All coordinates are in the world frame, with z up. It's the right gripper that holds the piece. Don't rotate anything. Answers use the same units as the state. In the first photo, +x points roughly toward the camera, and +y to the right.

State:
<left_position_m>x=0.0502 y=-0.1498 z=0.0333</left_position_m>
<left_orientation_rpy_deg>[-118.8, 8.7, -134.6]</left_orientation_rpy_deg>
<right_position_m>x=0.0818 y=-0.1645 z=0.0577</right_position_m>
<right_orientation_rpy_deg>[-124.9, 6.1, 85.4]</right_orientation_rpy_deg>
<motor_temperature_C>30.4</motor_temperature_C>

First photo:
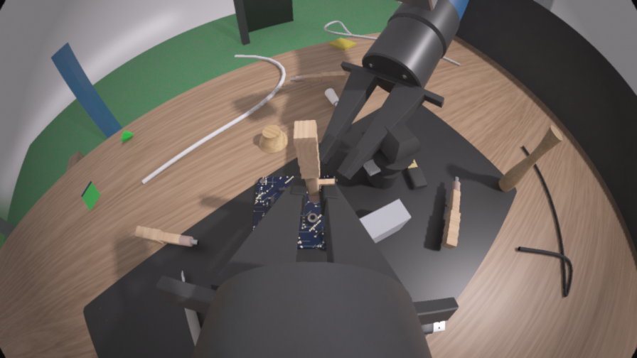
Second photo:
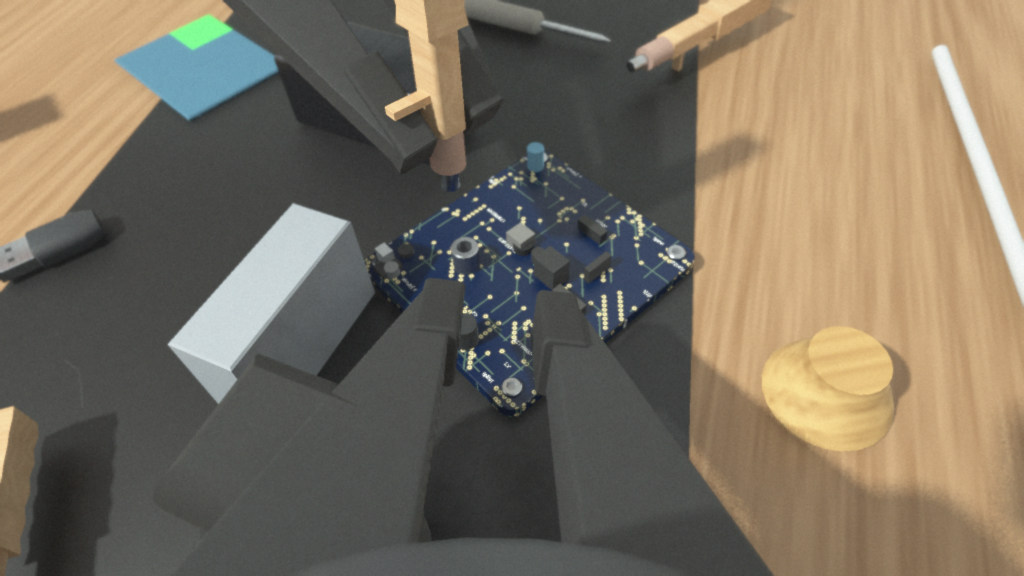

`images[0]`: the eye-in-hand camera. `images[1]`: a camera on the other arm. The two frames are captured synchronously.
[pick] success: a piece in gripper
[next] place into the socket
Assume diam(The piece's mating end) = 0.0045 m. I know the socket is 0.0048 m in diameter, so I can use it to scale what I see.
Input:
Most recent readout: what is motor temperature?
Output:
30.4 C

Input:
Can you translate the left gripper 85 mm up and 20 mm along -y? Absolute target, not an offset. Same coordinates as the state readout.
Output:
x=0.0502 y=-0.1698 z=0.1183

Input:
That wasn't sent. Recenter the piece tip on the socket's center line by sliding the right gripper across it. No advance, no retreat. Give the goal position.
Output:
x=0.0837 y=-0.1672 z=0.0577
